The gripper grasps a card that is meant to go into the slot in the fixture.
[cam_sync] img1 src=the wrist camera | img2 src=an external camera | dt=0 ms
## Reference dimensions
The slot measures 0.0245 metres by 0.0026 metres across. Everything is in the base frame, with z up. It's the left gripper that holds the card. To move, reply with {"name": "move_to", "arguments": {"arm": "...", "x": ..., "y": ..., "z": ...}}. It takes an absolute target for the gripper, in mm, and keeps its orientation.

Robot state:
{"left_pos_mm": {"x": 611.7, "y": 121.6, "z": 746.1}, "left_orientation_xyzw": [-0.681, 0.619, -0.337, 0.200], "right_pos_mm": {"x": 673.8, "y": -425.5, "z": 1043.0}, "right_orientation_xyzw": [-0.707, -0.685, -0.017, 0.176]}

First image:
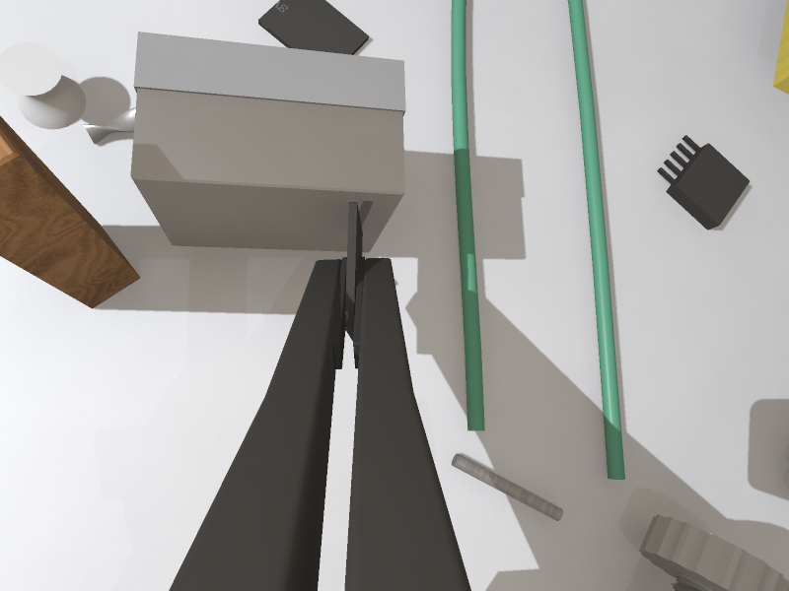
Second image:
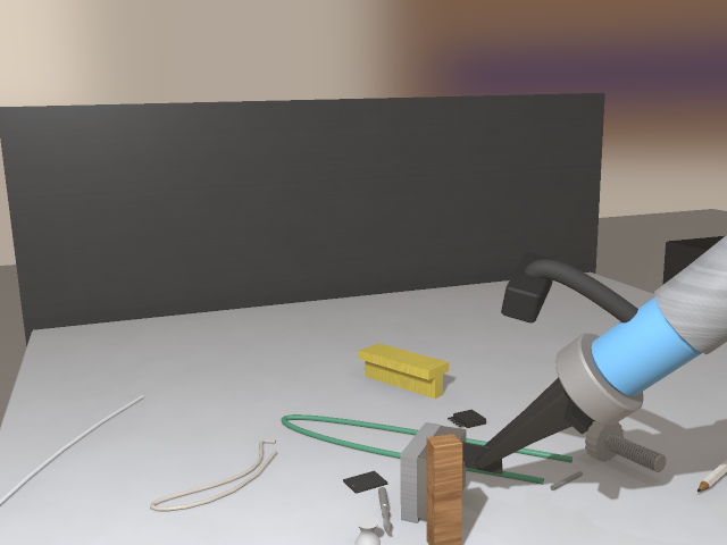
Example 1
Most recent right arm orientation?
[-0.707, -0.685, -0.017, 0.176]

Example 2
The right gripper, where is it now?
{"x": 673.8, "y": -425.5, "z": 1043.0}
